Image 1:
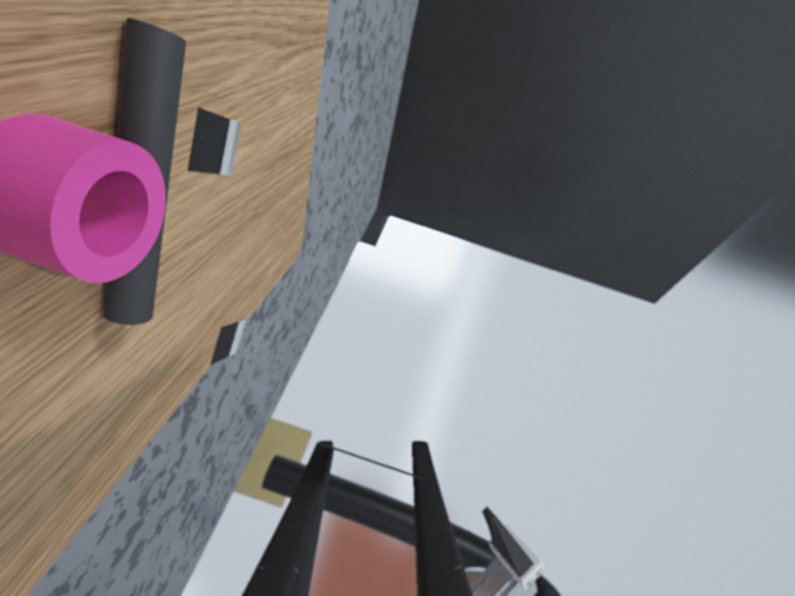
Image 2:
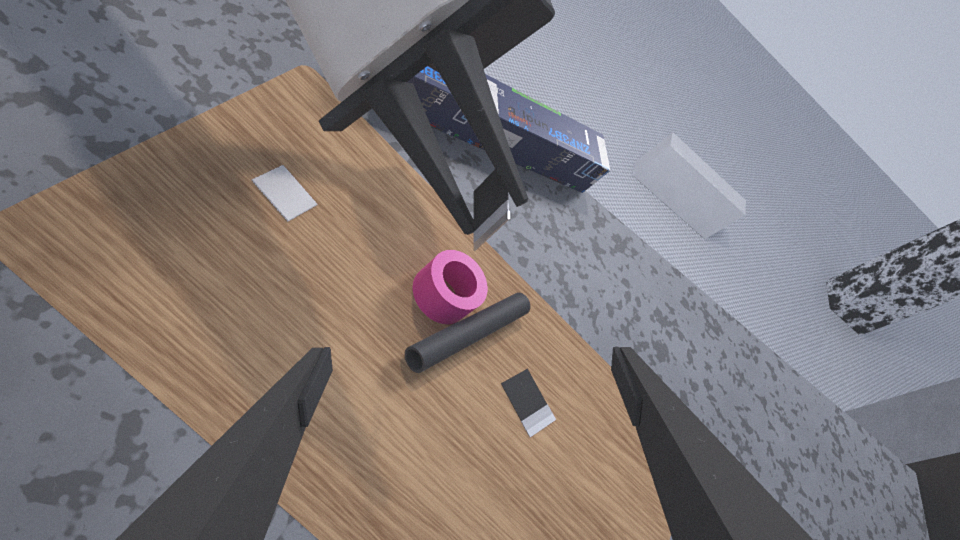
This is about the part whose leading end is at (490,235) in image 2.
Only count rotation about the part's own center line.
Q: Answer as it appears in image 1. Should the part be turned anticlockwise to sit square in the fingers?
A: Yes
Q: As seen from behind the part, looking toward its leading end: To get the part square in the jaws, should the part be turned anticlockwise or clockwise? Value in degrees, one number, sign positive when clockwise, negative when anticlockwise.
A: -17
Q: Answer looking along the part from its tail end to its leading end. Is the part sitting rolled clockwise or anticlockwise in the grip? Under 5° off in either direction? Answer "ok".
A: Clockwise
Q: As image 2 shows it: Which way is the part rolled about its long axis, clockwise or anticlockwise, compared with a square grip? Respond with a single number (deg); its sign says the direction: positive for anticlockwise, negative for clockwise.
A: +17
